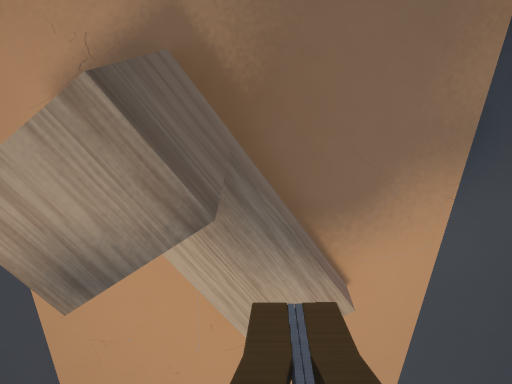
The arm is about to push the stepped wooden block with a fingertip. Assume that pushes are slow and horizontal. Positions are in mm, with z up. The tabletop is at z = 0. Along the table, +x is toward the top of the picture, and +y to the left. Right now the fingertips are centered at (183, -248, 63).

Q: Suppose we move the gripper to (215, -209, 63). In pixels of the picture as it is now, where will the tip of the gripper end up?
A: (142, 216)

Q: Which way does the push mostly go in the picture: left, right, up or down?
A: left

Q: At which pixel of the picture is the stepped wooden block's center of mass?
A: (181, 205)

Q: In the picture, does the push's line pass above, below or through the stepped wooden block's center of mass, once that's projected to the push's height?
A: Above it

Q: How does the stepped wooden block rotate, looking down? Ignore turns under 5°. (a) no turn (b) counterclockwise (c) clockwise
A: b
